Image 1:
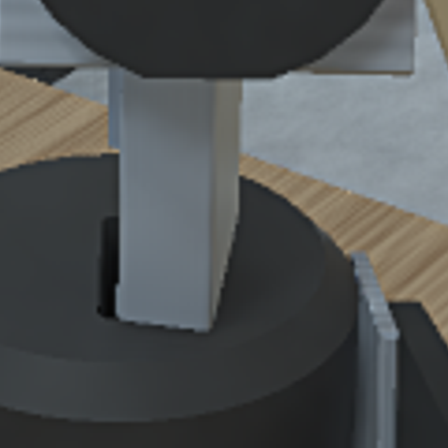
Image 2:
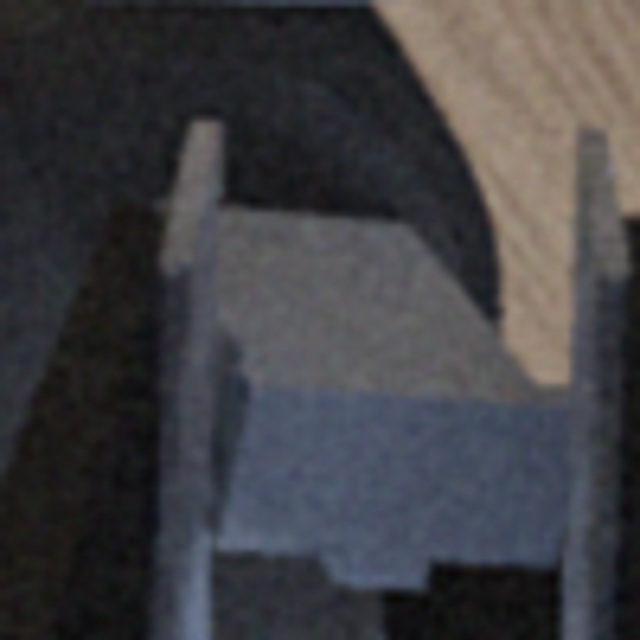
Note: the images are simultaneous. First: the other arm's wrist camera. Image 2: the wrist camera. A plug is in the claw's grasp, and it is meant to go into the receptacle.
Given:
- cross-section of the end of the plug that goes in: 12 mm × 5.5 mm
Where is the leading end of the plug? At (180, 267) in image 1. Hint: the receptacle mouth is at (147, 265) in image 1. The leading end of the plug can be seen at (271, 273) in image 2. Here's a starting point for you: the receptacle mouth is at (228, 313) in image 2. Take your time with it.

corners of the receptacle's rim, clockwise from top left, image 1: (101, 216), (191, 217), (199, 320), (97, 319)
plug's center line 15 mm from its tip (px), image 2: (375, 429)
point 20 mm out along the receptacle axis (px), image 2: (303, 541)
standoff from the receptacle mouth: 0.8 mm
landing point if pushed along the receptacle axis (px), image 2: (268, 265)
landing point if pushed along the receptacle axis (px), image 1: (180, 279)

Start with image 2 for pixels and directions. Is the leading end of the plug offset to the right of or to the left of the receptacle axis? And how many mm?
right, 2.3 mm

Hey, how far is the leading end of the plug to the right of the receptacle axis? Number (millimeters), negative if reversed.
2.3

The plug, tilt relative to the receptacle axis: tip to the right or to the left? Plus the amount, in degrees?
left, 6 degrees

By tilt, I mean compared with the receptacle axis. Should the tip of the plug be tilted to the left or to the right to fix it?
The tip should be tilted to the right.

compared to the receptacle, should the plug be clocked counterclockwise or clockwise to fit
counterclockwise

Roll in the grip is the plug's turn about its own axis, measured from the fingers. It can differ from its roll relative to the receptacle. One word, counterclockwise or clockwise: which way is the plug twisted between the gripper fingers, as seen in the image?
clockwise

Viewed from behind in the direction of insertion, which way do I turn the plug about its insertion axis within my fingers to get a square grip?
Anticlockwise

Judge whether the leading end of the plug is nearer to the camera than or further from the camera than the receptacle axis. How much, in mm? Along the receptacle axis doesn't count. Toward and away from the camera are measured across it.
nearer, 1.3 mm

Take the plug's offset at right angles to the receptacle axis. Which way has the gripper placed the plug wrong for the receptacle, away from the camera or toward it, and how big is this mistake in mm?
Toward the camera, 1.3 mm.

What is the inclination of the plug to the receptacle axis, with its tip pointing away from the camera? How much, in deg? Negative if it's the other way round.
-3

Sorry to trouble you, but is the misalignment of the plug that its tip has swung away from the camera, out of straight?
No
